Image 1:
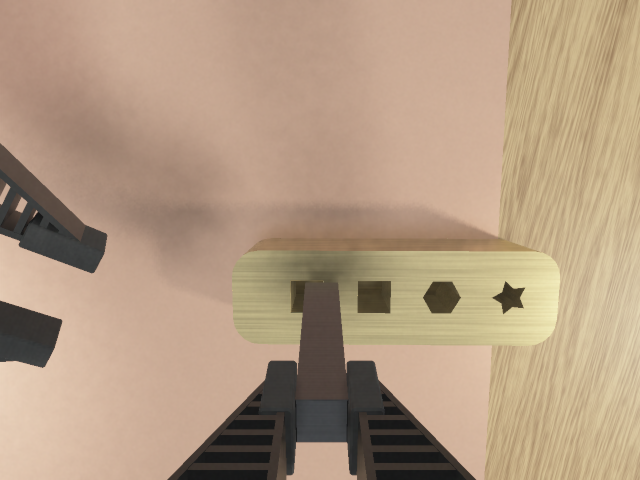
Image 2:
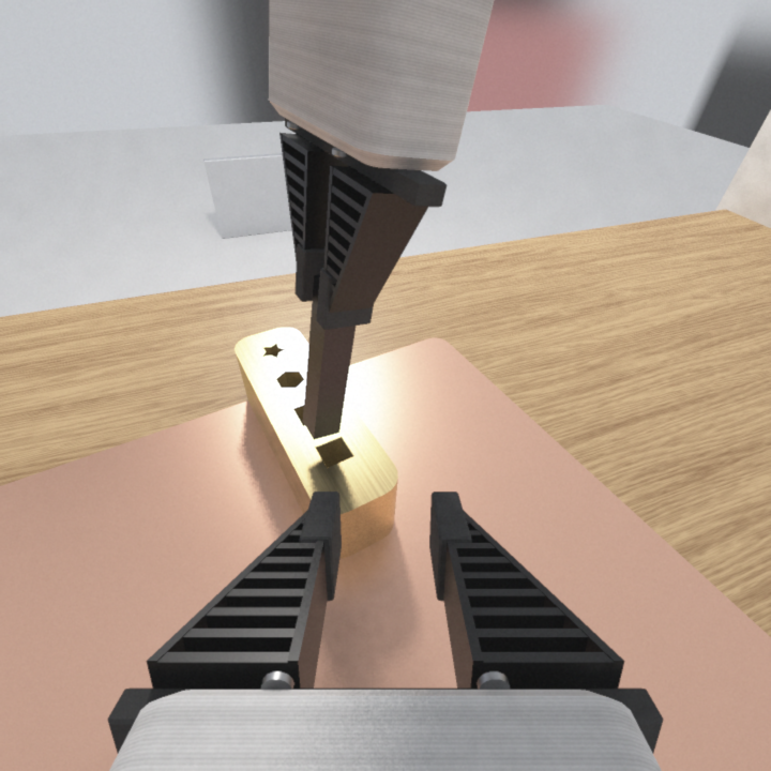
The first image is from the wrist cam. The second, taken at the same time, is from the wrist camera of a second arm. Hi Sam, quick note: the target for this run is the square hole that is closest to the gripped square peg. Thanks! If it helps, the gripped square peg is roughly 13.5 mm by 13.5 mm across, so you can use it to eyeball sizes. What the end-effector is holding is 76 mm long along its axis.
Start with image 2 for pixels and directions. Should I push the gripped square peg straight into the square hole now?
No. Swing the gripped square peg's tail end 9° left and 4° to the near side, pivoting on its tip. Move the gripped square peg 5.4 mm right and 5.3 mm to the near side. Then guide it straight in.
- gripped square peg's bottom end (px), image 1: [321, 297]
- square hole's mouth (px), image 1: [306, 296]
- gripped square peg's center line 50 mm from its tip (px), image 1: [321, 364]
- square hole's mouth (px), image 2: [334, 451]
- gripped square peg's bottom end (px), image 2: [321, 427]
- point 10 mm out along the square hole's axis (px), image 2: [333, 438]
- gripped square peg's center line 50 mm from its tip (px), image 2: [331, 340]
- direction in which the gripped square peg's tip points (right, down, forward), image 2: [-0.17, 0.78, 0.60]
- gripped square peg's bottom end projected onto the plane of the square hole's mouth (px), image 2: [322, 444]
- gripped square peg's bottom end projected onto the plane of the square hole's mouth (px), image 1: [322, 290]
